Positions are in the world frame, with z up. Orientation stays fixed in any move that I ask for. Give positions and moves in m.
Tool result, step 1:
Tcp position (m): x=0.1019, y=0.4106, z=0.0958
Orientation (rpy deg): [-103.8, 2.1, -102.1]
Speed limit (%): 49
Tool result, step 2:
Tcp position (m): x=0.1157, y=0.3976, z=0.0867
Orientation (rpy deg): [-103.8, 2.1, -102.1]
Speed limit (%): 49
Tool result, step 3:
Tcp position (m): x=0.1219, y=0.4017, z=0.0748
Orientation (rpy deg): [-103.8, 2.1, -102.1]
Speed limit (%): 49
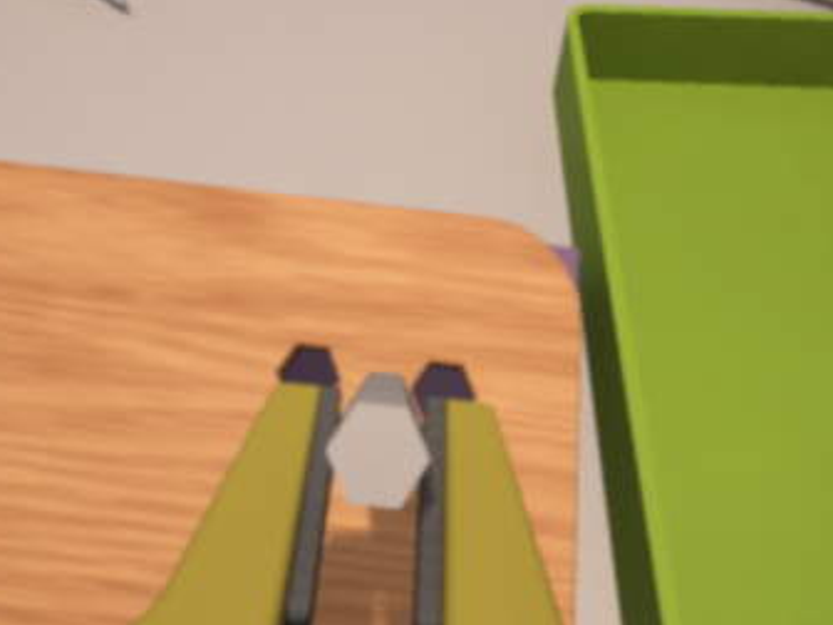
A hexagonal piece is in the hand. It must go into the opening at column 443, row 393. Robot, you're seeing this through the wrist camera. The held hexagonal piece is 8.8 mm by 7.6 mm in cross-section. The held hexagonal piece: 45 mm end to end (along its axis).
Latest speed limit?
49%

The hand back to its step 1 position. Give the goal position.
x=0.1019, y=0.4106, z=0.0958

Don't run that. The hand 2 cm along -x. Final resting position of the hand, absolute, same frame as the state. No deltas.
x=0.1019, y=0.4017, z=0.0748
